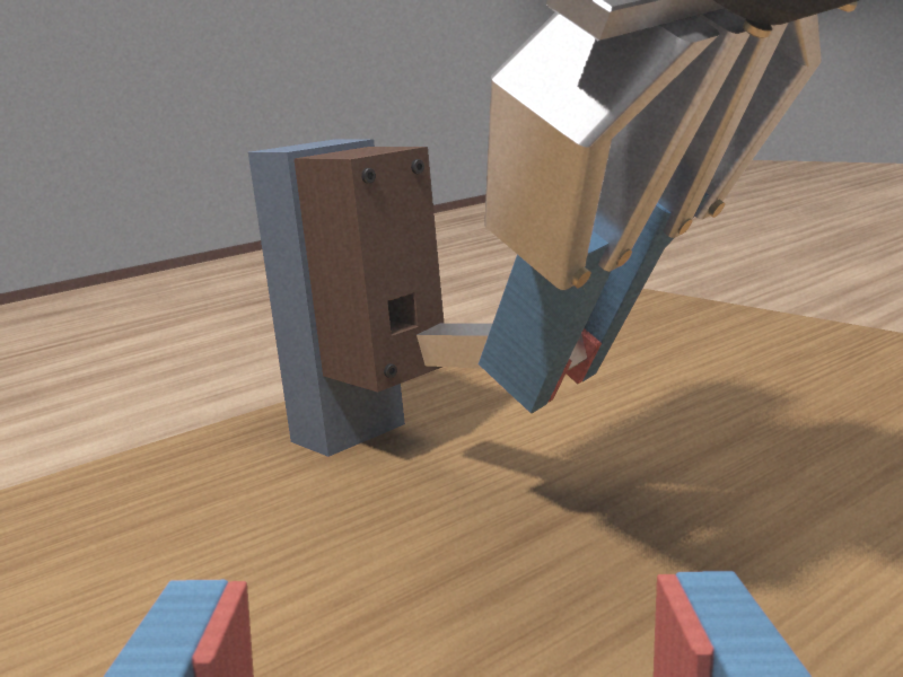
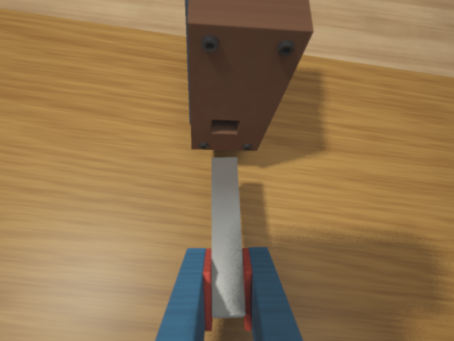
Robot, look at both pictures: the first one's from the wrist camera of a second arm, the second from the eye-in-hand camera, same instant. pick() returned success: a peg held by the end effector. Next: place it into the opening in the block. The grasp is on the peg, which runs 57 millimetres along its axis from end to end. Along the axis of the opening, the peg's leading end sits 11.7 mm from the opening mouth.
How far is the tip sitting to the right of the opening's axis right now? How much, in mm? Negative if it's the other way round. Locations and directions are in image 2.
0

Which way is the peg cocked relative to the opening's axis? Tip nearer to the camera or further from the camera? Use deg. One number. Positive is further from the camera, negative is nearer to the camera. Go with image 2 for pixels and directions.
8

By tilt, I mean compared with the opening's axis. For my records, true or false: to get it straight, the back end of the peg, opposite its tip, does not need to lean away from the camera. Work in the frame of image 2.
False

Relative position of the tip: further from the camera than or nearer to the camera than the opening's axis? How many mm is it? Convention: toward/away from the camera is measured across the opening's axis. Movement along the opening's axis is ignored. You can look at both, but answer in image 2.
8 mm further

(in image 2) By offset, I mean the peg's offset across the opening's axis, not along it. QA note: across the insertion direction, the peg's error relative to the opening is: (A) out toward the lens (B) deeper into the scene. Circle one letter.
B
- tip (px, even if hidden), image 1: (431, 344)
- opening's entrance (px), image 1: (403, 313)
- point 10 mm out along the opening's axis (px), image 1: (424, 318)
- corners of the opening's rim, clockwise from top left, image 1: (388, 301), (414, 293), (417, 326), (392, 334)
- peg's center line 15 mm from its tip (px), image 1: (464, 345)
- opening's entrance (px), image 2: (225, 127)
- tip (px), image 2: (224, 162)
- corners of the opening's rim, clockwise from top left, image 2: (212, 120), (240, 121), (236, 134), (210, 133)
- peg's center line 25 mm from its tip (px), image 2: (226, 221)
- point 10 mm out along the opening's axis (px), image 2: (225, 150)
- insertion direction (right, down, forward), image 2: [-0.02, -0.94, 0.34]
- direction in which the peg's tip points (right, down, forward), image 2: [-0.03, -0.88, 0.47]
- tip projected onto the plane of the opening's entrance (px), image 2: (223, 136)
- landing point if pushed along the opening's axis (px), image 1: (406, 338)

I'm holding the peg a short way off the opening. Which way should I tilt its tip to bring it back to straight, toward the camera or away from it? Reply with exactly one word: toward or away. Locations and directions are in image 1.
toward

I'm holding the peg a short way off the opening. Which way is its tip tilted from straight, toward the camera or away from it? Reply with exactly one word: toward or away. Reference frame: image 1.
away
